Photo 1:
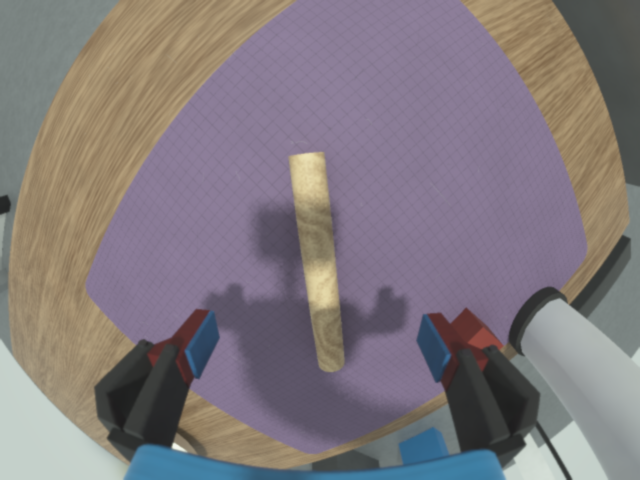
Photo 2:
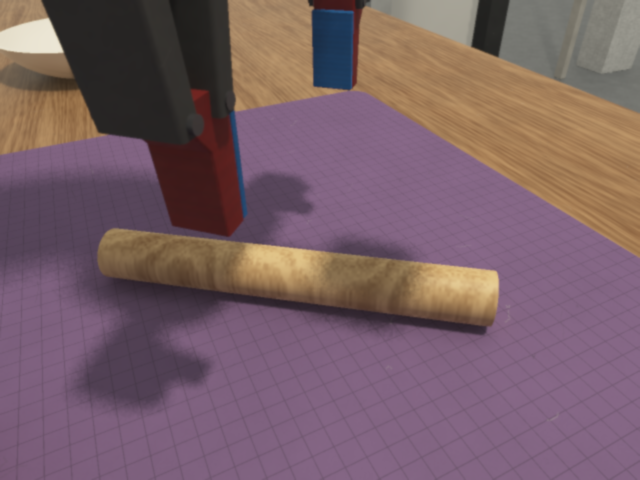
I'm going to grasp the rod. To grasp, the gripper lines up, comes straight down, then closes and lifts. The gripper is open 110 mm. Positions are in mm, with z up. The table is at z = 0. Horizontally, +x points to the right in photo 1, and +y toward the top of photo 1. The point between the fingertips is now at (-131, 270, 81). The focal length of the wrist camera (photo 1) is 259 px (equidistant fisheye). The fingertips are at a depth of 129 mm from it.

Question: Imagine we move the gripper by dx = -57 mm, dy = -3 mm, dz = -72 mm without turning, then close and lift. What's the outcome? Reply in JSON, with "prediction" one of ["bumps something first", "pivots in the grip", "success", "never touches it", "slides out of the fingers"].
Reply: {"prediction": "bumps something first"}

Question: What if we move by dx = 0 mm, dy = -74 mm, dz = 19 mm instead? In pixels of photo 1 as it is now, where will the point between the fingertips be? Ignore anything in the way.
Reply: (318, 433)

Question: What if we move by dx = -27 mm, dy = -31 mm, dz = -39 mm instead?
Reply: (280, 330)

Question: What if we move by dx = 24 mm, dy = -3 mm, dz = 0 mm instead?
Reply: (362, 333)

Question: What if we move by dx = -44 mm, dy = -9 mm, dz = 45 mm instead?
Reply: (213, 401)
